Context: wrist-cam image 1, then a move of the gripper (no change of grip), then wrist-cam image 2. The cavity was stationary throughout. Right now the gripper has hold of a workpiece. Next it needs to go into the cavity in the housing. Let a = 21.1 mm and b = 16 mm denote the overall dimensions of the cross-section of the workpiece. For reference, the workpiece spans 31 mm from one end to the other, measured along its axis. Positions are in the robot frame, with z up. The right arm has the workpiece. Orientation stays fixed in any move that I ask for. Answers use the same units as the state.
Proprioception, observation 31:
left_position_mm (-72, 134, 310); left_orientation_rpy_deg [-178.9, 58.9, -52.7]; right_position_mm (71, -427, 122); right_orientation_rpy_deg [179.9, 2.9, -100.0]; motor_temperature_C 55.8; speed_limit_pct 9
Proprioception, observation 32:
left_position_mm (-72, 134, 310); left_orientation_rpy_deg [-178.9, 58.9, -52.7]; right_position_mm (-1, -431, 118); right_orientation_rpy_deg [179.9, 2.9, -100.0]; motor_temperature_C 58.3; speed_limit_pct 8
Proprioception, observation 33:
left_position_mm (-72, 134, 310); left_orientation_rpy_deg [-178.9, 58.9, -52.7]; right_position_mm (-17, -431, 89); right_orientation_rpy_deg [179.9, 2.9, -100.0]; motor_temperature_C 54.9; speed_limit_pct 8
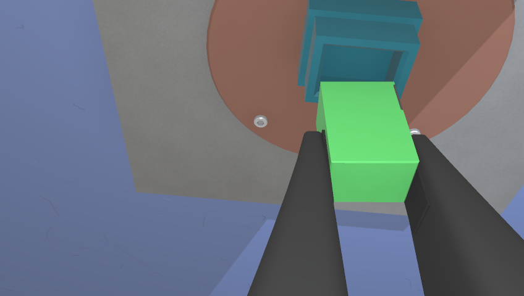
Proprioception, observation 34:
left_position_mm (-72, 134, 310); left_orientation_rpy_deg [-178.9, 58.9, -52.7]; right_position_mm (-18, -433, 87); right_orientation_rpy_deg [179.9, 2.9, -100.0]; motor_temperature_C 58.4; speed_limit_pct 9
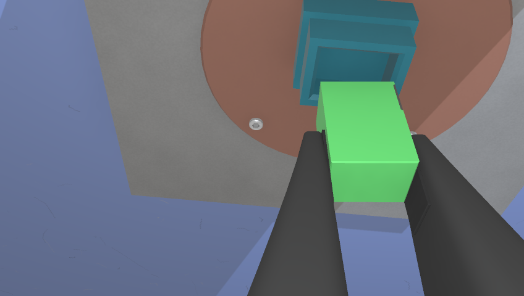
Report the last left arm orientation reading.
[-178.9, 58.9, -52.7]

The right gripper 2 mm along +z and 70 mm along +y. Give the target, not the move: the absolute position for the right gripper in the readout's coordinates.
(-18, -363, 89)
